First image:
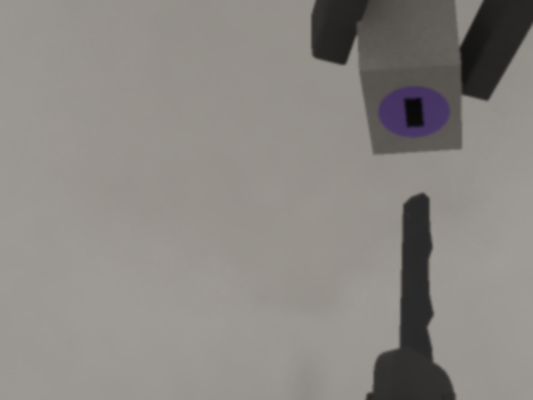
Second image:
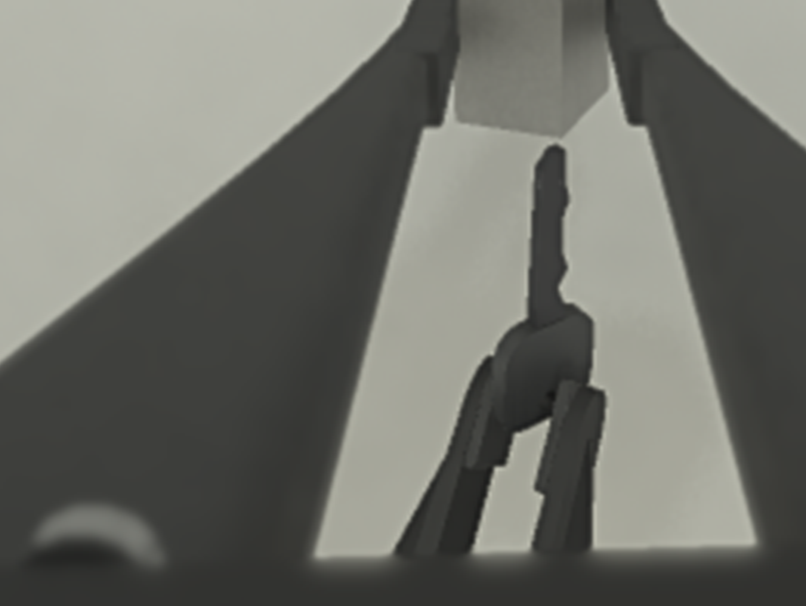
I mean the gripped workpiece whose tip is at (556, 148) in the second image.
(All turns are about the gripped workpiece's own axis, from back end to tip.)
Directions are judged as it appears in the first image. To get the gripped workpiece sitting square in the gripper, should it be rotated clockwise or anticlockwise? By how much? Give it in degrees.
31° clockwise

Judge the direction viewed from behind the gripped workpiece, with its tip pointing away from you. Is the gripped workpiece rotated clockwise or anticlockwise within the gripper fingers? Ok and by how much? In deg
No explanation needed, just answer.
31° anticlockwise

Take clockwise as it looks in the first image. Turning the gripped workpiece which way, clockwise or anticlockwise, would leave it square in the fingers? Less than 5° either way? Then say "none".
clockwise
